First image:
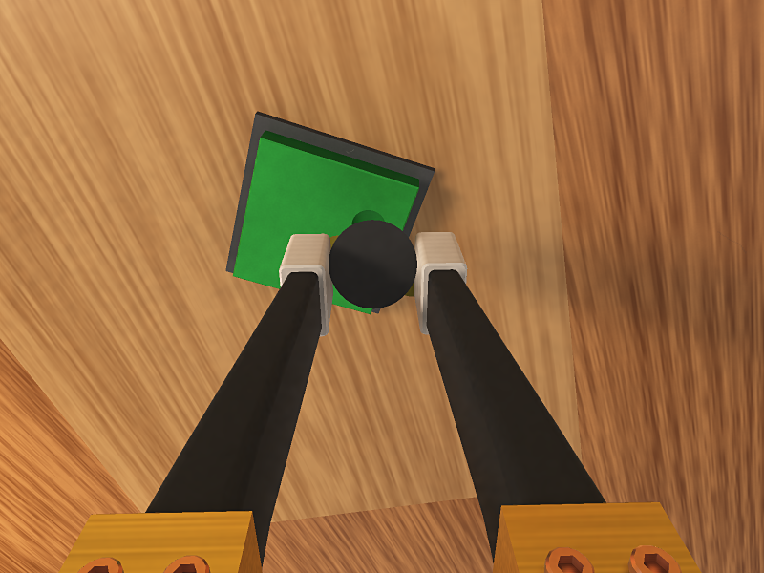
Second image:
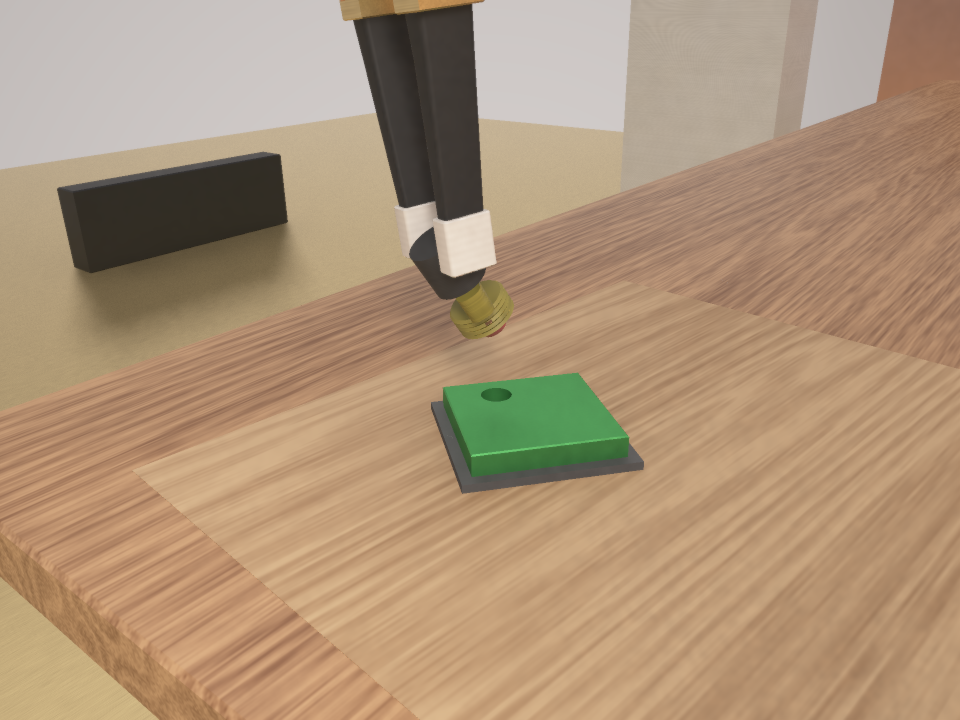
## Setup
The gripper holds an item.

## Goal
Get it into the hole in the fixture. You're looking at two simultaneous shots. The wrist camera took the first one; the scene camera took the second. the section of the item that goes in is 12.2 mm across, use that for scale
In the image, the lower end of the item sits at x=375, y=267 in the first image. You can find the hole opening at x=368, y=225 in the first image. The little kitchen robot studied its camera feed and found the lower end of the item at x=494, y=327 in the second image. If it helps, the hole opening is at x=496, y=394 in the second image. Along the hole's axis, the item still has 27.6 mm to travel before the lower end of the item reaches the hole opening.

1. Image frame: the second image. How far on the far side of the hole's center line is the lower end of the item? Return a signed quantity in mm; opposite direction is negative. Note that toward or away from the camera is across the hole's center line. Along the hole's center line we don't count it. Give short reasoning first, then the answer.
The second image: tip at x=494, y=327, hole at x=496, y=394
The first image: tip at x=375, y=267, hole at x=368, y=225
Let g be the gap along the axis, d the offset away from the second image's camera, and s the offset to the right in the second image
s ≈ -0.7 mm
In the second image it looks 26.5 mm out along the axis: 0.9 g + 0.44 d = 26.5
In the first image it looks 3.9 mm across the axis (right is positive): 0.91 d - 0.41 s = 3.9
Solving: g = 27.5 mm, d = 4.0 mm
Answer: 4.0

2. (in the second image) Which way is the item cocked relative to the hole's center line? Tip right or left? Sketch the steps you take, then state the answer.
Tip at x=494, y=327
30 mm back along its center line: x=456, y=272
If it were straight, that would be at x=493, y=254
The difference has a component of 37.5 px left
At about 2.65 px/mm, that's 37.5 / 2.65 = 14.2 mm
Its back end leans asin(14.2 / 30) = 28° that way, so its tip points right
Answer: right

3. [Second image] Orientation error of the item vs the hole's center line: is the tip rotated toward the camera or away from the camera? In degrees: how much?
away, 17°
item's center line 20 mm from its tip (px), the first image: x=374, y=266
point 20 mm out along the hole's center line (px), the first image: x=365, y=252
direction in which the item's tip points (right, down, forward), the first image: [0.01, -0.01, 1.00]
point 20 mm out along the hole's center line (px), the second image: x=496, y=349
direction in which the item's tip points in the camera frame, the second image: [0.49, 0.67, 0.56]
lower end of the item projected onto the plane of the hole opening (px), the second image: x=494, y=390
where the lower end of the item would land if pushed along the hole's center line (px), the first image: x=378, y=229

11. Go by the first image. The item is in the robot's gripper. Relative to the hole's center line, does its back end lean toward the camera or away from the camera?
toward

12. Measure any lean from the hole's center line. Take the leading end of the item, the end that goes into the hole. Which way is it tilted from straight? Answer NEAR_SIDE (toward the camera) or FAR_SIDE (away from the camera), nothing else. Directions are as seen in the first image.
FAR_SIDE
